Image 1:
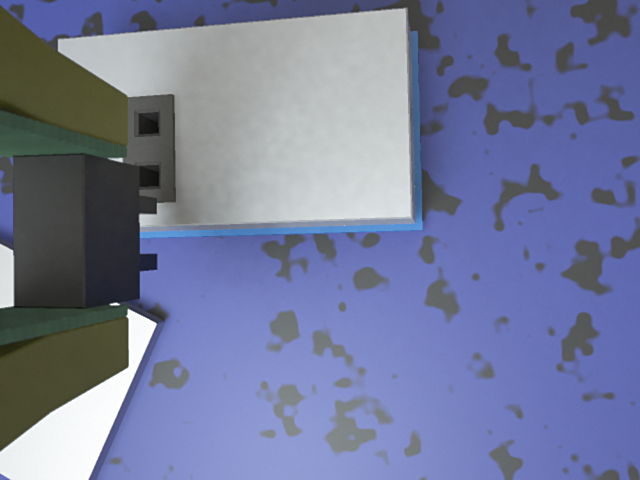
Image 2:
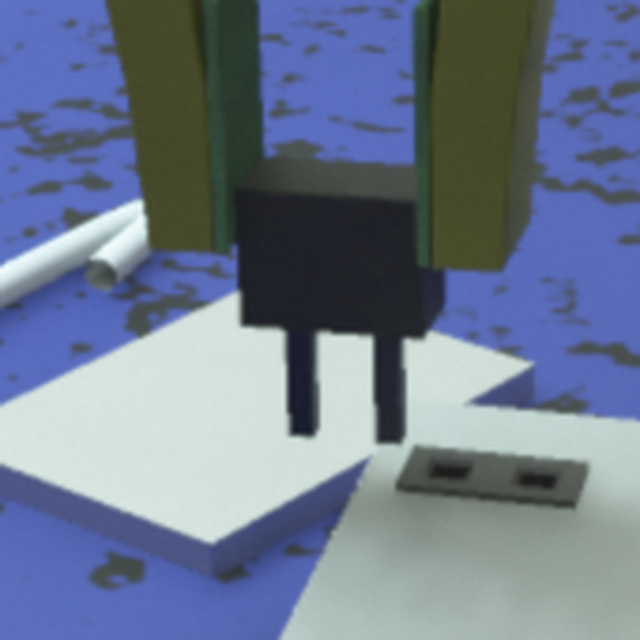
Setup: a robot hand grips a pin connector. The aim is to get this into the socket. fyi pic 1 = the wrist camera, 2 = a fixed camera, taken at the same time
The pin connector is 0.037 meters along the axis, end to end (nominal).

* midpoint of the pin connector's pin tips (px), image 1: [149, 233]
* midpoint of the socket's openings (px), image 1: [147, 149]
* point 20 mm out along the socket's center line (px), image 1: [103, 131]
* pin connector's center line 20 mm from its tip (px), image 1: [101, 232]
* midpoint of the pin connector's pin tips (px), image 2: [347, 435]
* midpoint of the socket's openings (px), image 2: [492, 472]
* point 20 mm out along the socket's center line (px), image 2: [494, 336]
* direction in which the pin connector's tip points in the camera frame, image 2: [0.04, 0.92, 0.39]
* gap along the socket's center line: 5 mm
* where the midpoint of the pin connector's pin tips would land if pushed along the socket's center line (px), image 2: [347, 466]
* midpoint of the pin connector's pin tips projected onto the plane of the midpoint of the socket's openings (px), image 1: [158, 234]
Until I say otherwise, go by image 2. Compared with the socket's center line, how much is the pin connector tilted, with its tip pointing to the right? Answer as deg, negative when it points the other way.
1
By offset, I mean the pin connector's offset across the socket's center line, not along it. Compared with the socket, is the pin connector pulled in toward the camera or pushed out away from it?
Pushed out
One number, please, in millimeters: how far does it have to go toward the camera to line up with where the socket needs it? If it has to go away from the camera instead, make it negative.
+2 mm
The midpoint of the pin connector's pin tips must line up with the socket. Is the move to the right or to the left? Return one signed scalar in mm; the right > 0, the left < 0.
20
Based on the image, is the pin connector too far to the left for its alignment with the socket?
Yes
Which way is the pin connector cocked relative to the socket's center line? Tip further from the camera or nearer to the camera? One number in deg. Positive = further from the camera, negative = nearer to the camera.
-1
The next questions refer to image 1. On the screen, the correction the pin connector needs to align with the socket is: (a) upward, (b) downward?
(a) upward
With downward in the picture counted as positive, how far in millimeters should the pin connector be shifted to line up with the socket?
-18 mm
